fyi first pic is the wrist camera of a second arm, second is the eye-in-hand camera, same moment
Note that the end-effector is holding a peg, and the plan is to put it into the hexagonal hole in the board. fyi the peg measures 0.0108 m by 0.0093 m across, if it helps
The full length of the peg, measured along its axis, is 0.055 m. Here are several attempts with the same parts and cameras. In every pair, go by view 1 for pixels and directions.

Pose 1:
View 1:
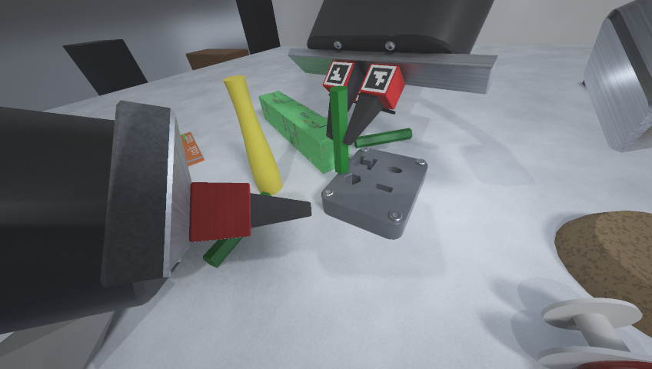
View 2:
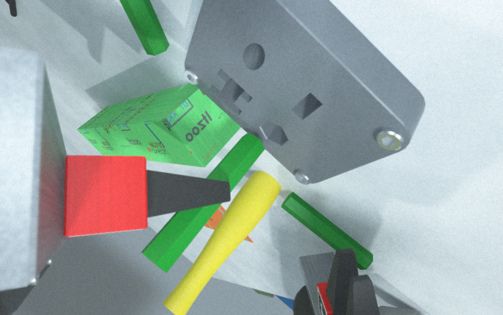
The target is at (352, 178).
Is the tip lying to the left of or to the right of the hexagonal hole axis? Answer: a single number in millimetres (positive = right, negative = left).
-7.3
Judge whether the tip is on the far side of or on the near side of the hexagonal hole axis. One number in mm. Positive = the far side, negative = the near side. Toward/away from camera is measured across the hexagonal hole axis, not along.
7.1
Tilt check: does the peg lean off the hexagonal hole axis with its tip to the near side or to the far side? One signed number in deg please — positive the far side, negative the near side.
0.1

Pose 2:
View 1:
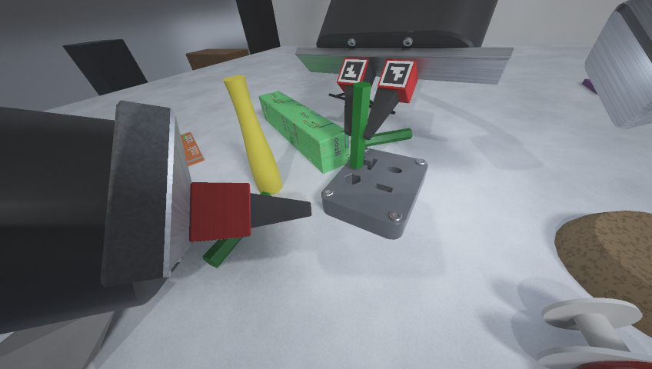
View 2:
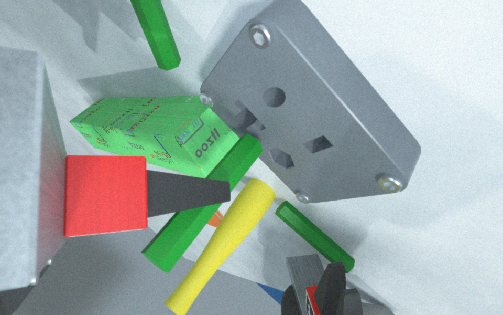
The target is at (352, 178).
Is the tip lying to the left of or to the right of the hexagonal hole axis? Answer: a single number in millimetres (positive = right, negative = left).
2.5
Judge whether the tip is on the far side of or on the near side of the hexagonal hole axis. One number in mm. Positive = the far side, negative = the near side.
12.7
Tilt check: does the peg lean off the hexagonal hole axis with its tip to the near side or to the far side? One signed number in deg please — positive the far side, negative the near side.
1.4

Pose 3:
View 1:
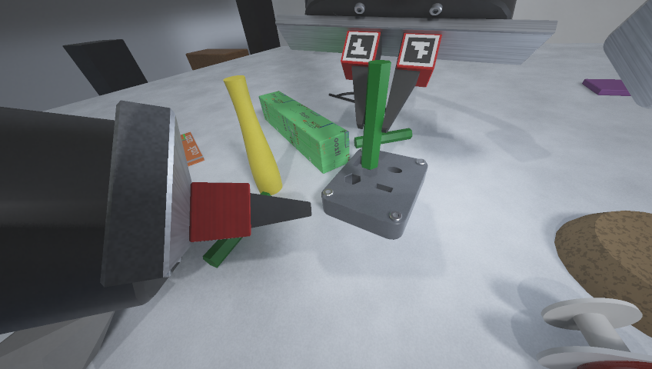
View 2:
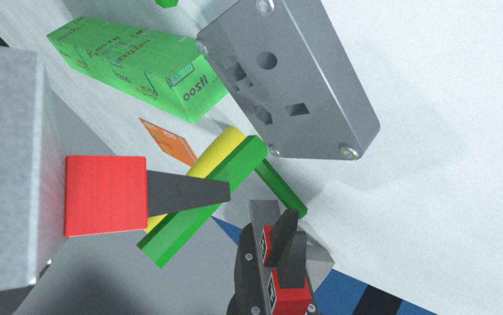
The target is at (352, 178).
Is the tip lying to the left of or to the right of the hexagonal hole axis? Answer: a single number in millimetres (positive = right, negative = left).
10.4
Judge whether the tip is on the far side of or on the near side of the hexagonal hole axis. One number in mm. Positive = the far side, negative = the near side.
-7.4
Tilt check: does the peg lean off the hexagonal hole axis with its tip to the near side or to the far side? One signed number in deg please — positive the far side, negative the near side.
-1.6

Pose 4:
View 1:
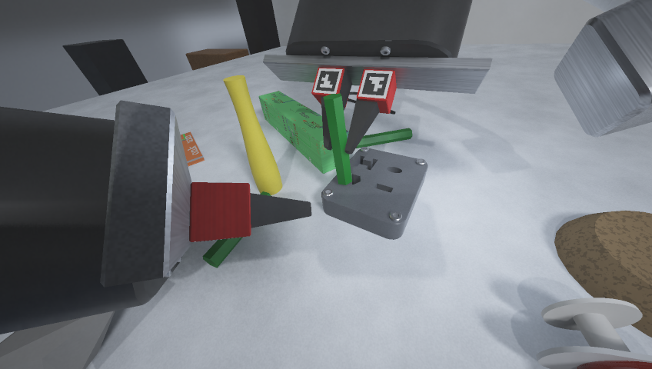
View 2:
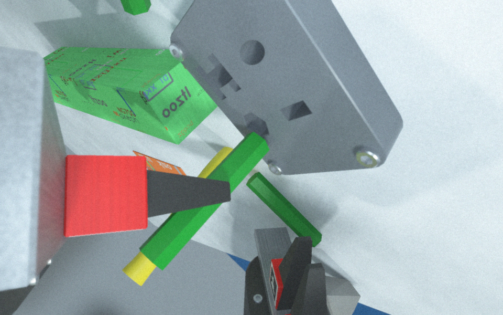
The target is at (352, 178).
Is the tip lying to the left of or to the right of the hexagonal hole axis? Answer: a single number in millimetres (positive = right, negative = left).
-5.4
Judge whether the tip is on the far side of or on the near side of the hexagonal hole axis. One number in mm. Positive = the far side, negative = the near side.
-4.1
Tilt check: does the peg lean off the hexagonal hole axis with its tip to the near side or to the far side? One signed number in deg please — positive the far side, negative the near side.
-3.0

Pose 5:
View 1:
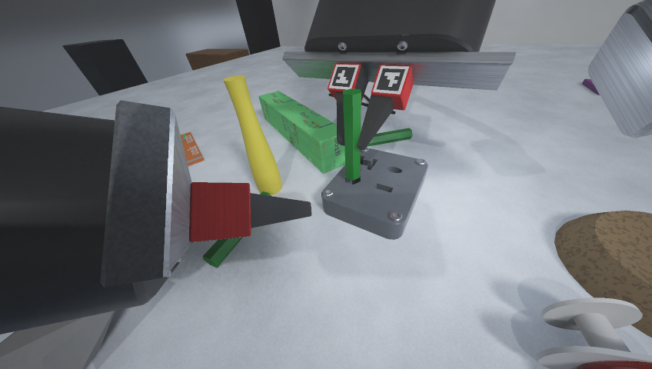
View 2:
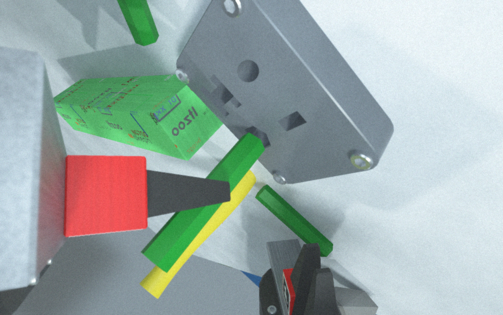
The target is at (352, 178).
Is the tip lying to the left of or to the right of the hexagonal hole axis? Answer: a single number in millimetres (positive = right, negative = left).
0.0
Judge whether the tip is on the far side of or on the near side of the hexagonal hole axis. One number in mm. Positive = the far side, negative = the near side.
0.0
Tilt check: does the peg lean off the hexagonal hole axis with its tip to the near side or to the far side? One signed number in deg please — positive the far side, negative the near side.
0.0
